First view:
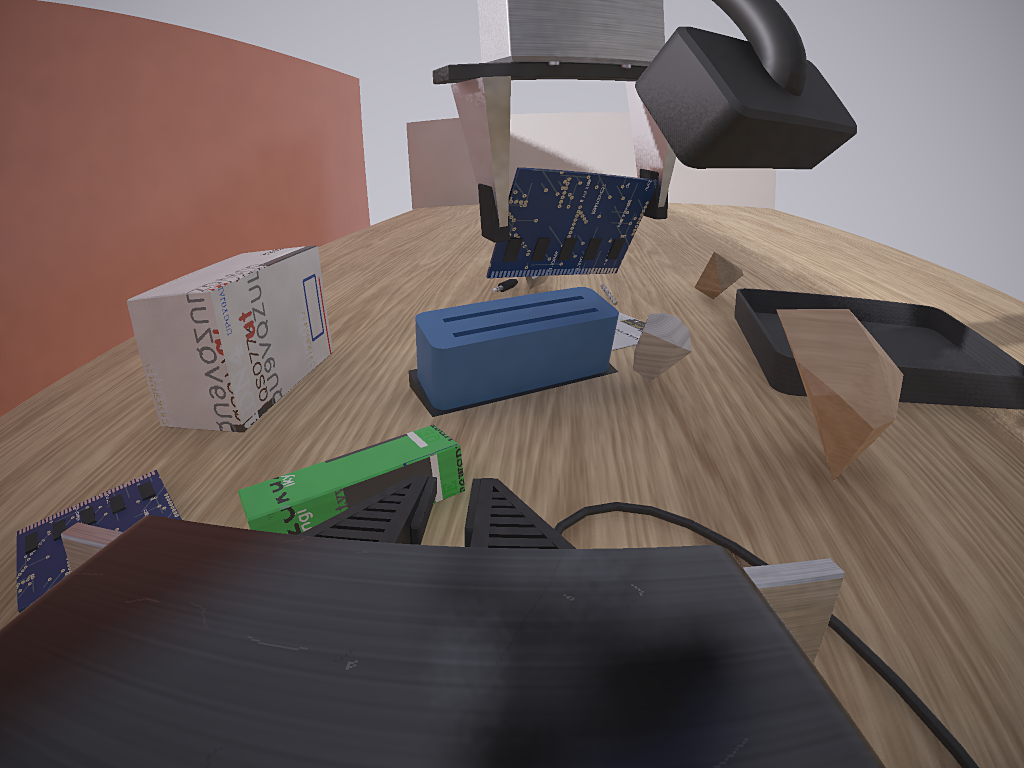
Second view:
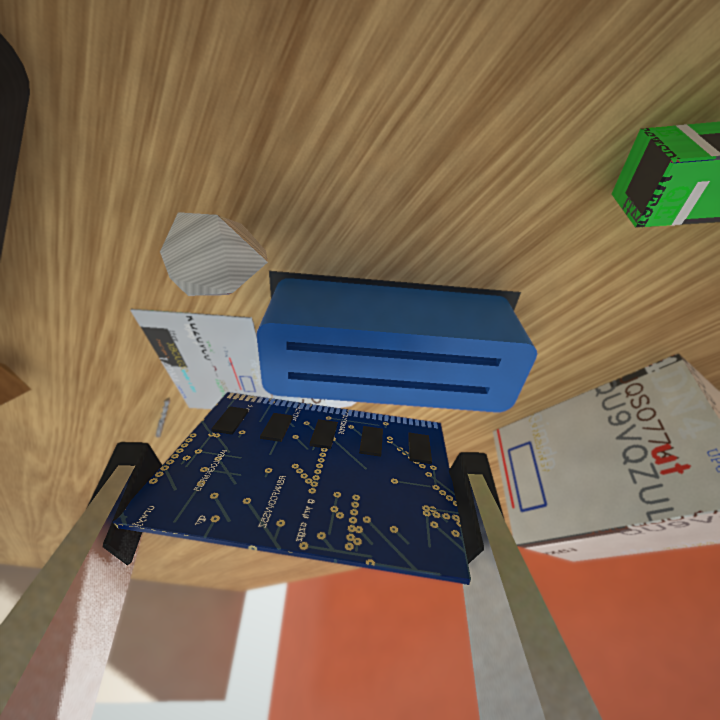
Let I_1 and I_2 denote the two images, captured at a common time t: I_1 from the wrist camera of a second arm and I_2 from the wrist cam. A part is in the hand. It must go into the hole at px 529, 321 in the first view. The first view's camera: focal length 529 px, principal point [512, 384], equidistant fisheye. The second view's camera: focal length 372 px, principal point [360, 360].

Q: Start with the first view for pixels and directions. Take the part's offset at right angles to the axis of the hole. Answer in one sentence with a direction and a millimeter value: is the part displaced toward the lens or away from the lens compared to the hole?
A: It is displaced 21.7 mm away from the lens.

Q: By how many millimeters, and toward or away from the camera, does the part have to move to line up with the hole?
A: 21.7 mm toward the camera.

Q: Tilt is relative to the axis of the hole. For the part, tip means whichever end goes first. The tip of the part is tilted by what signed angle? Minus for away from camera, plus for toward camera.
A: -9.6°

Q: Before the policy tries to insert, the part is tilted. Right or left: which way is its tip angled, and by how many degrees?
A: Left, 11.6 degrees

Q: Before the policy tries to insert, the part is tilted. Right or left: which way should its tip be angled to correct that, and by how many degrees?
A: Right, 11.6 degrees

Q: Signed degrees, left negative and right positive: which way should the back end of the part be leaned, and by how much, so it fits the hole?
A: -11.6°

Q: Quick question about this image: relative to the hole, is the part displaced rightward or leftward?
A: It's displaced rightward.

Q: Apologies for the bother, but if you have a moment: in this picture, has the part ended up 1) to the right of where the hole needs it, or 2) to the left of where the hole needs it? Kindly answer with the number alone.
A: 1

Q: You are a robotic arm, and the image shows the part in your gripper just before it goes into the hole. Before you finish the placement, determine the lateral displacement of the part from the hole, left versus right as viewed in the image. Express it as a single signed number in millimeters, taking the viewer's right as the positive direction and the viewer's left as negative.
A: +9.7 mm
